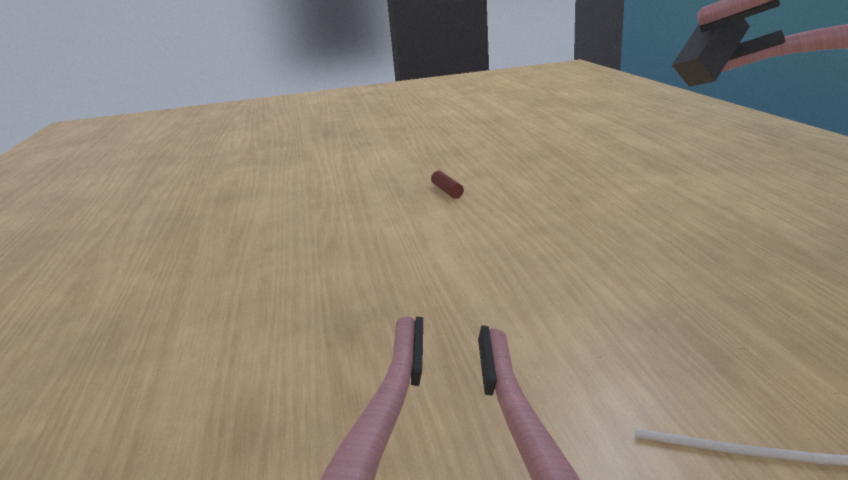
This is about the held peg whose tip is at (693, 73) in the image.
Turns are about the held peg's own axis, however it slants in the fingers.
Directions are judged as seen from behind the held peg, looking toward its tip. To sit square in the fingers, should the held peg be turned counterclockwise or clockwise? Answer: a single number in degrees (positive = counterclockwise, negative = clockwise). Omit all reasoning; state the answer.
22
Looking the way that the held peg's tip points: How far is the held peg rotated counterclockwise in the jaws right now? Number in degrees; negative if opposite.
-22
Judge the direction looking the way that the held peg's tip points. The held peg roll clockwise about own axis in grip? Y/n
Yes
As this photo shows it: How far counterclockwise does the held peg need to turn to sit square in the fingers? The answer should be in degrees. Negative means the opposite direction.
-22
